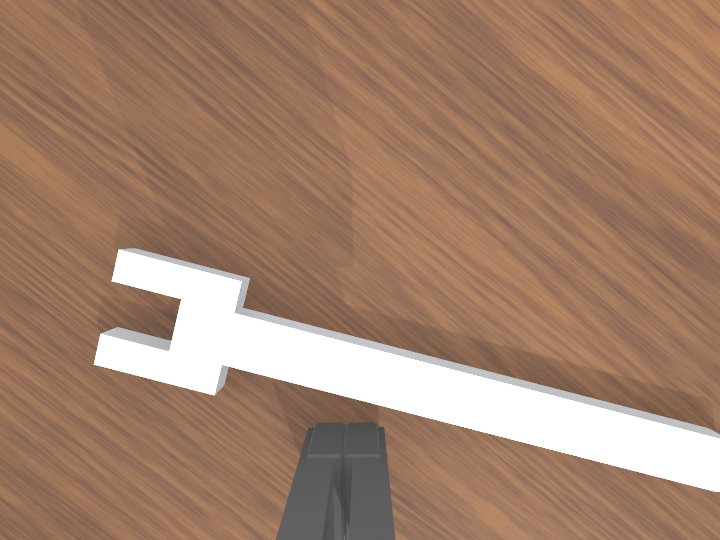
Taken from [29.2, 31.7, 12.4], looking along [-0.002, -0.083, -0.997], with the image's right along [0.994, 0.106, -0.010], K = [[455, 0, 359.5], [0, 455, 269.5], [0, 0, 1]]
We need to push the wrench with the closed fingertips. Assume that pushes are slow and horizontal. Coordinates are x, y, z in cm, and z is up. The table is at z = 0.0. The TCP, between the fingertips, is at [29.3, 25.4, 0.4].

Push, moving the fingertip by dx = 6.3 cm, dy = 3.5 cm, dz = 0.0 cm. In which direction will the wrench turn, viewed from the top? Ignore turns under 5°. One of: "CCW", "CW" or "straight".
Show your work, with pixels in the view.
The push goes from [346, 461] to [595, 362].
In the view, it goes mostly right.
The center of mass is at [392, 376].
The push's line passes below the center of mass.
Pushing right, below the center of mass, turns it counterclockwise.
Answer: CCW

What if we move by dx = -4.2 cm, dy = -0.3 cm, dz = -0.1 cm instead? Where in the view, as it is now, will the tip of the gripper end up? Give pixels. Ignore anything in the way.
[193, 455]
